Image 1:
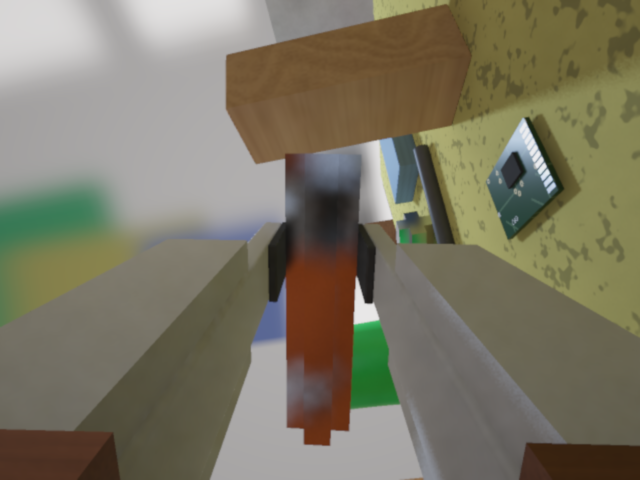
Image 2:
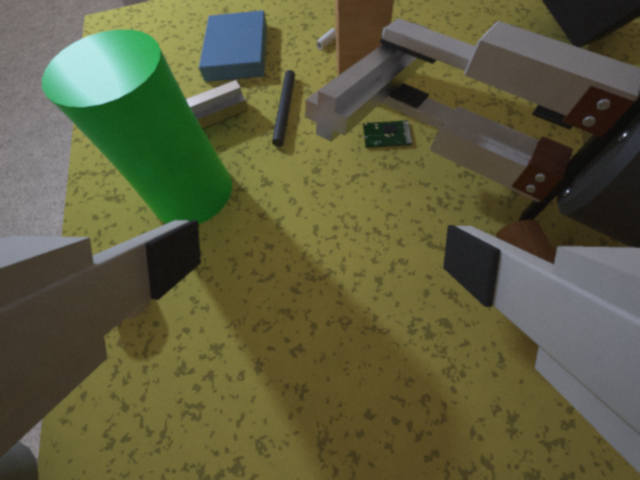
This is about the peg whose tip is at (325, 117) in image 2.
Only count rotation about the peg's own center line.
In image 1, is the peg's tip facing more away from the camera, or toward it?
Away
